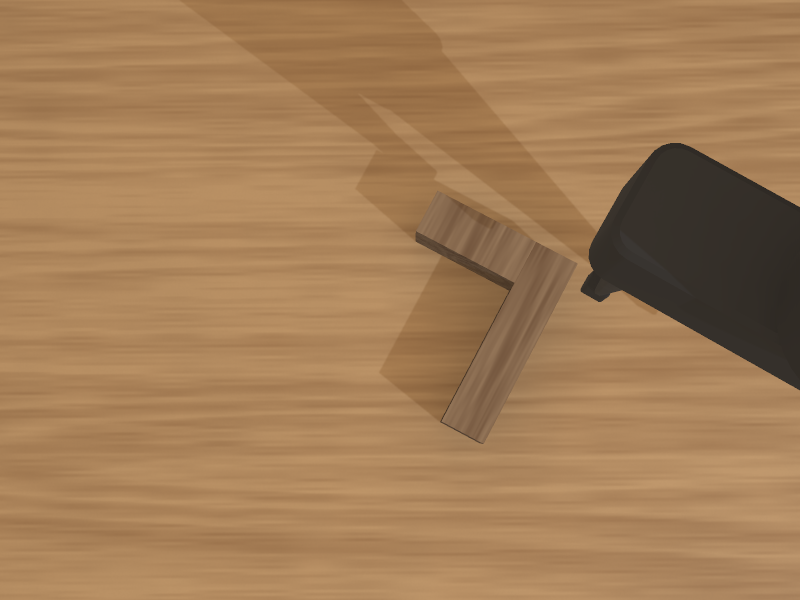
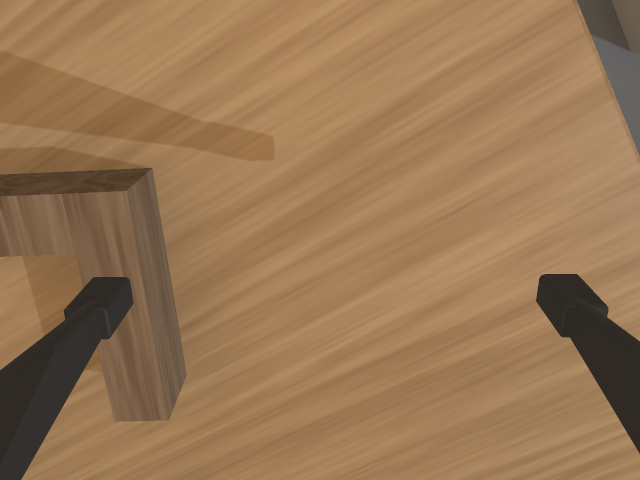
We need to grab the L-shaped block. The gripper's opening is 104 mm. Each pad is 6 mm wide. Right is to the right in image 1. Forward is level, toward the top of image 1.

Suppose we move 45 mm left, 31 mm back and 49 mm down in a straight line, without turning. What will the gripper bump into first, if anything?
The L-shaped block
